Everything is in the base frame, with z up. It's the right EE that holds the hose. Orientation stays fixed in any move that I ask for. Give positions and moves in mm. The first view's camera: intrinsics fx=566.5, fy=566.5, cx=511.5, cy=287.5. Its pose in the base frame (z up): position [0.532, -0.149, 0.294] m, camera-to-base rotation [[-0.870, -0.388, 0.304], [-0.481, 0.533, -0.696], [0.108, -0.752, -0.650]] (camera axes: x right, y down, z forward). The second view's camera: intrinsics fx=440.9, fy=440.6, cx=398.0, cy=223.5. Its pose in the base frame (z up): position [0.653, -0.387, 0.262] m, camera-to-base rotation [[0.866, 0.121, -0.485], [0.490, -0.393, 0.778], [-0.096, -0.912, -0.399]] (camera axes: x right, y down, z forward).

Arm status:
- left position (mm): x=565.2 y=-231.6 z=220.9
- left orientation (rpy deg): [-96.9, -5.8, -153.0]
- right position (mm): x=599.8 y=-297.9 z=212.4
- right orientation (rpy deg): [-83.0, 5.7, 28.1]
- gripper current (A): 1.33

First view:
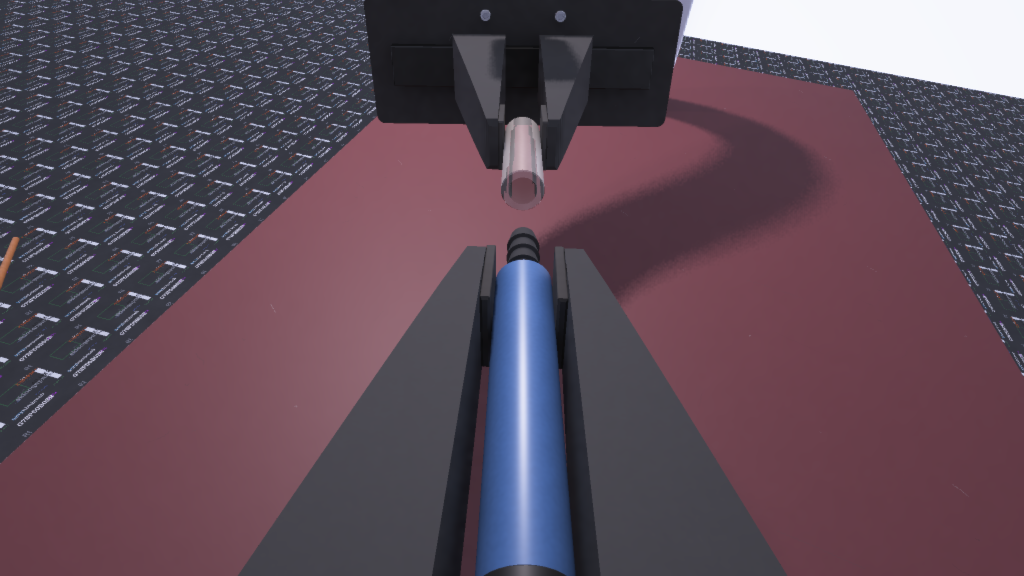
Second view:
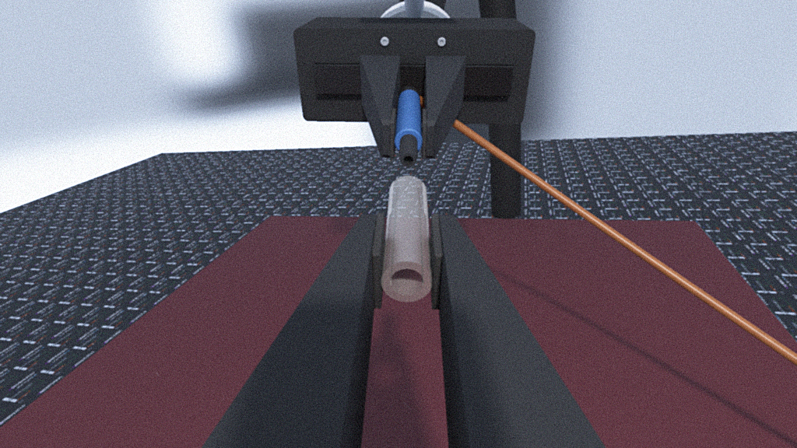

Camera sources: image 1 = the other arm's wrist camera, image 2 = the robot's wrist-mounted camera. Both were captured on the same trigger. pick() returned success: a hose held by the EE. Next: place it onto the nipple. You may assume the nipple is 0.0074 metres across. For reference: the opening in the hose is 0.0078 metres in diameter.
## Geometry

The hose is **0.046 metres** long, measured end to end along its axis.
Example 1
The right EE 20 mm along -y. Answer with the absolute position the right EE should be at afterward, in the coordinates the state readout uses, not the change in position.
x=599.8 y=-317.9 z=212.4
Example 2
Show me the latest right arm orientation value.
[-83.0, 5.7, 28.1]
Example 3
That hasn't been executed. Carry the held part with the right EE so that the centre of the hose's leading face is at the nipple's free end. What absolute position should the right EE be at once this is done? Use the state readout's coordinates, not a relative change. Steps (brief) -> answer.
Now at x=599.8 y=-297.9 z=212.4
Move by x=-12.1 y=23.3 z=3.2
x: 599.8 - 12.1 = 587.7
y: -297.9 + 23.3 = -274.6
z: 212.4 + 3.2 = 215.6
So: x=587.7 y=-274.6 z=215.6
